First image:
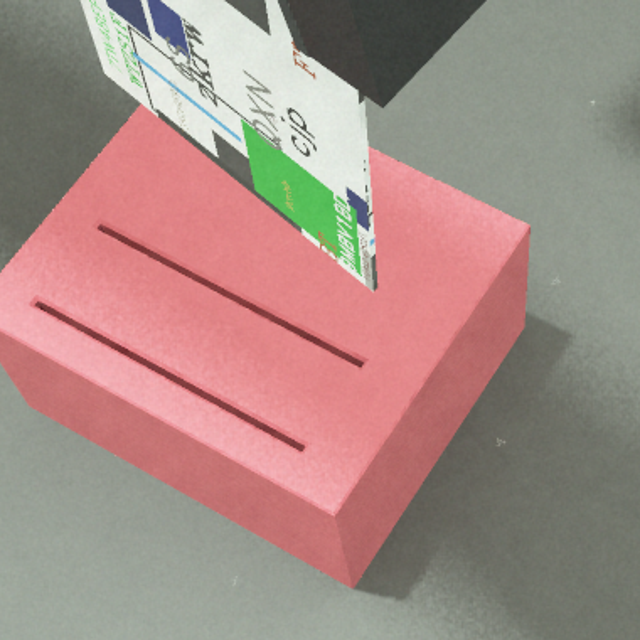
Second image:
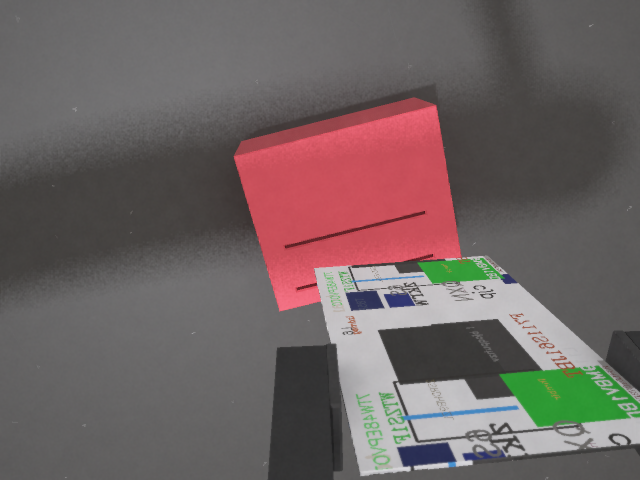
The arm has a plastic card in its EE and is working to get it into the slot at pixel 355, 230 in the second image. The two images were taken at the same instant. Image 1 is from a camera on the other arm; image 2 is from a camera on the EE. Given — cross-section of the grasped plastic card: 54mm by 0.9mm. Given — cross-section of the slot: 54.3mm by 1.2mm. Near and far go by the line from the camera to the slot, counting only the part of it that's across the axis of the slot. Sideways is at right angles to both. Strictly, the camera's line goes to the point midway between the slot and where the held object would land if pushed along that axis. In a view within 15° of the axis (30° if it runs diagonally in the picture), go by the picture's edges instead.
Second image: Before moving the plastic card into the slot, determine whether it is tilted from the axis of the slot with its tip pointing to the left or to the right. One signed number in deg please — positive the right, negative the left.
-2
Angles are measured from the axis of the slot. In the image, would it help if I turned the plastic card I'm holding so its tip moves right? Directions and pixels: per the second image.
Yes
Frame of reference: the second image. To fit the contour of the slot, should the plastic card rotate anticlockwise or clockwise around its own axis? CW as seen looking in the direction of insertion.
anticlockwise
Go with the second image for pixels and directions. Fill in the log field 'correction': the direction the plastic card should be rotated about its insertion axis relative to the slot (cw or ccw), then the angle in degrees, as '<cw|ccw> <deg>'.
ccw 11
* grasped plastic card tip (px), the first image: (237, 178)
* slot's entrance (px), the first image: (226, 292)
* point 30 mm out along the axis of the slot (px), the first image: (193, 187)
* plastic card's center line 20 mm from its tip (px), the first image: (217, 87)
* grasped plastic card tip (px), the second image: (401, 262)
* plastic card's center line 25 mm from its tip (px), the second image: (423, 296)
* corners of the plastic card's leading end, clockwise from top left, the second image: (318, 267), (482, 255), (482, 258), (318, 270)
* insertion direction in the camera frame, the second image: [-0.06, -0.32, 0.94]
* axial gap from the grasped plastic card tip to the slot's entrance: 39.4 mm
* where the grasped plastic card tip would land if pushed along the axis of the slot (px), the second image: (380, 224)
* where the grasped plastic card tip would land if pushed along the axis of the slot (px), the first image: (274, 319)
